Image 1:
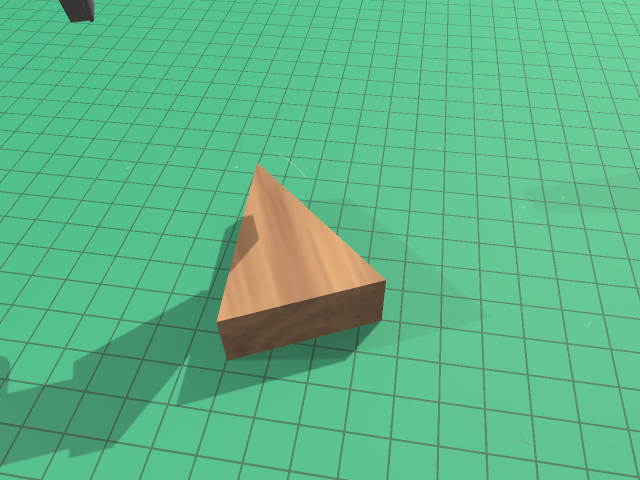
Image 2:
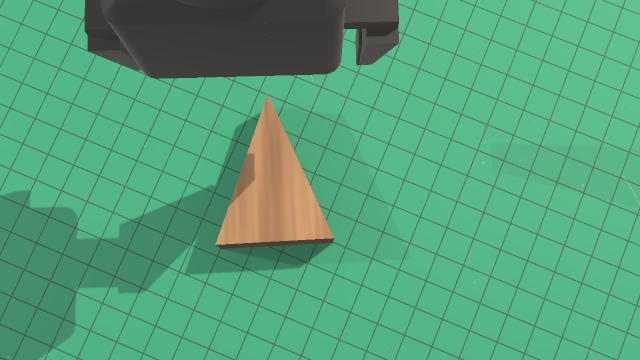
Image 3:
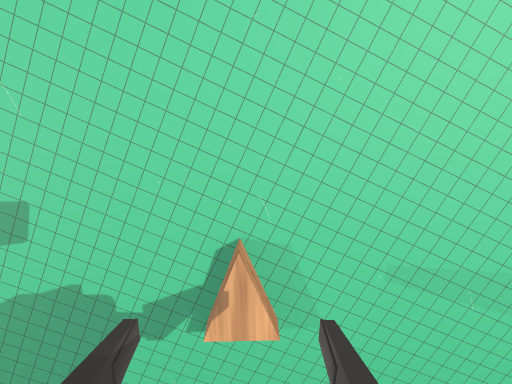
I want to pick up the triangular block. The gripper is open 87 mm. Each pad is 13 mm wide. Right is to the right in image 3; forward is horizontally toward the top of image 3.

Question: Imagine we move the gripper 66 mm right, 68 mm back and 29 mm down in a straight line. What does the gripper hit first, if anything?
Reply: Nothing
